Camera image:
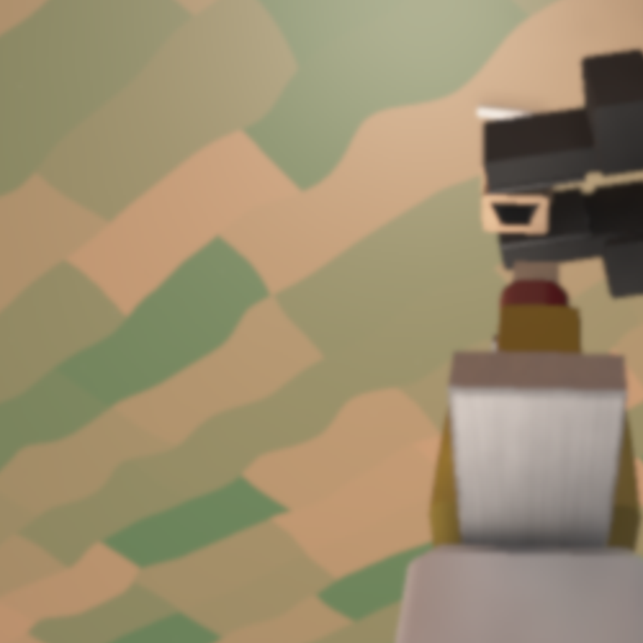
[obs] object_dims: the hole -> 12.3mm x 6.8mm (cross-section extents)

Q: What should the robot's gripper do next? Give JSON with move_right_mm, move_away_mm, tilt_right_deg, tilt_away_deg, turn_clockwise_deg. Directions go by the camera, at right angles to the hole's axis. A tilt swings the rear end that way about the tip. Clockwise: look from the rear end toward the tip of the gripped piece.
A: {"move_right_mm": -6.4, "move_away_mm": -6.5, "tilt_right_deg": 0, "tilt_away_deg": 2, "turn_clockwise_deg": 0}
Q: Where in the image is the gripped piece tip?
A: (536, 271)
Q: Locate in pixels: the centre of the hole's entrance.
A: (514, 214)
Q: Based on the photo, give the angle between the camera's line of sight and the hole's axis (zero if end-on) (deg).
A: 33
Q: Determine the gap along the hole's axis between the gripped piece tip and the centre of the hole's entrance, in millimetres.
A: 14
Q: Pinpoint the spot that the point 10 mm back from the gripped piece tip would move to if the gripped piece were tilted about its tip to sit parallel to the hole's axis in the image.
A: (535, 298)
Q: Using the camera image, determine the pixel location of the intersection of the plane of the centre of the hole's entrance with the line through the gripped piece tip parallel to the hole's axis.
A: (538, 238)
